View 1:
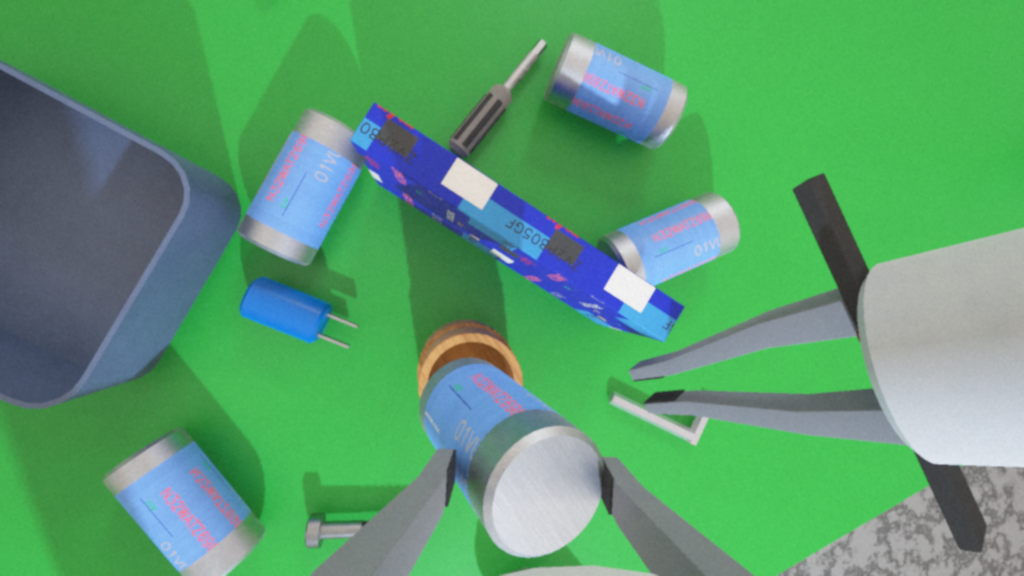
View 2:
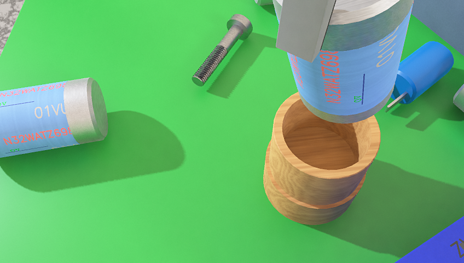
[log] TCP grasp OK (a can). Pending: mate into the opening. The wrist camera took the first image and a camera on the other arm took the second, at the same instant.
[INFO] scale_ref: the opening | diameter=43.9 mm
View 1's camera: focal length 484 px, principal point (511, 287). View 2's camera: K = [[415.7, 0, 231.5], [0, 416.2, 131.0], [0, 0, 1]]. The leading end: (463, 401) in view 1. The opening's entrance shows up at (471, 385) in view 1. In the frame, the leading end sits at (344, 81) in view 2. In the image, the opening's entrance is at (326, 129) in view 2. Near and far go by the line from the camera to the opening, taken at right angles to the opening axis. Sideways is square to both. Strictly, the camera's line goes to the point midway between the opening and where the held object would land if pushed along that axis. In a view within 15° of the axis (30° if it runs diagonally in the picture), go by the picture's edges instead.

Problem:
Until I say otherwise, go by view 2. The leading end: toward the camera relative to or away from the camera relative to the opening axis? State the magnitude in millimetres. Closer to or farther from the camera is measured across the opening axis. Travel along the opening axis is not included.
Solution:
5 mm away

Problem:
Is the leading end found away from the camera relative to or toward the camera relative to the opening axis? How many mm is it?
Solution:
5 mm away

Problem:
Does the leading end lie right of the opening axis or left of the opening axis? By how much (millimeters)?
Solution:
0 mm

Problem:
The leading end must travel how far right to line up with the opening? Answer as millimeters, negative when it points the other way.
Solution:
0

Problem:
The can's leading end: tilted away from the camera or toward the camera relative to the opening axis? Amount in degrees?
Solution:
16° away

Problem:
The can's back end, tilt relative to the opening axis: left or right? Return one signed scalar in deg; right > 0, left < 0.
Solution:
-9
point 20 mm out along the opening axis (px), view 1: (474, 394)
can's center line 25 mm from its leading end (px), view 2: (343, 52)
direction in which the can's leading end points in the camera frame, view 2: [0.26, 0.32, 0.91]
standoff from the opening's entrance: 33 mm
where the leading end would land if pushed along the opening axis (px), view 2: (330, 121)
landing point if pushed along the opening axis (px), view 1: (460, 385)
